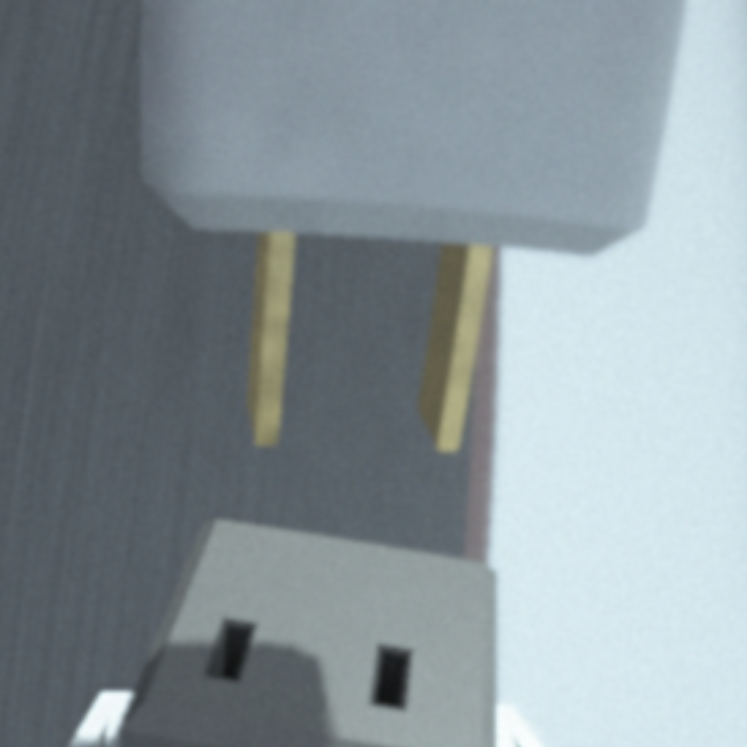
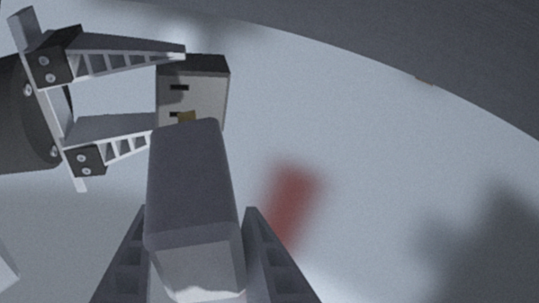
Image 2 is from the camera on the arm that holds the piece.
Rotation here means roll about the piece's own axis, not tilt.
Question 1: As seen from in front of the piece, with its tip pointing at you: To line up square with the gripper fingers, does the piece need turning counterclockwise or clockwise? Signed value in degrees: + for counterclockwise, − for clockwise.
15.6

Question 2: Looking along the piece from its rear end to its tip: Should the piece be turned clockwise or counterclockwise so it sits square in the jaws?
clockwise

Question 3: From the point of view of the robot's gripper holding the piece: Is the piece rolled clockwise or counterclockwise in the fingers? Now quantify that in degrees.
counterclockwise, 15.6°

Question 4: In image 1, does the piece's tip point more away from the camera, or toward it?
away

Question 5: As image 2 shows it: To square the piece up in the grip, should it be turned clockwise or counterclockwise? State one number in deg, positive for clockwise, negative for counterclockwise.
15.6
